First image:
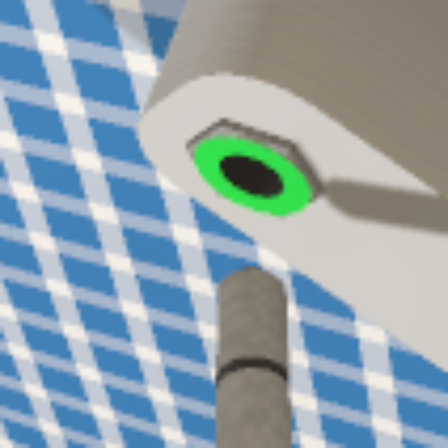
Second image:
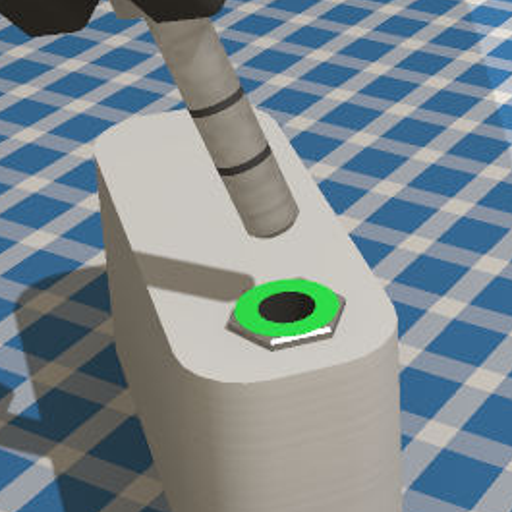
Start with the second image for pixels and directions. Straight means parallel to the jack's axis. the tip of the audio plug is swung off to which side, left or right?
right

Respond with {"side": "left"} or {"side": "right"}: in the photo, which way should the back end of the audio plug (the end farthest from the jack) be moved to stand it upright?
{"side": "right"}

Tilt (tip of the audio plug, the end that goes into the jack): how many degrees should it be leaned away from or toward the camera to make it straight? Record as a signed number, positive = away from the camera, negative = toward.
6°

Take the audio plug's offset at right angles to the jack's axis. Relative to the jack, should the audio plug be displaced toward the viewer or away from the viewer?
Toward the viewer

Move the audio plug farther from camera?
No

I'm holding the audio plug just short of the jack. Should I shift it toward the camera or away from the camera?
I should shift it toward the camera.

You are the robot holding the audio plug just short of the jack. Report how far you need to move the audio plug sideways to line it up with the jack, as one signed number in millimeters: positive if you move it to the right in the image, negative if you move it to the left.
+0.6 mm
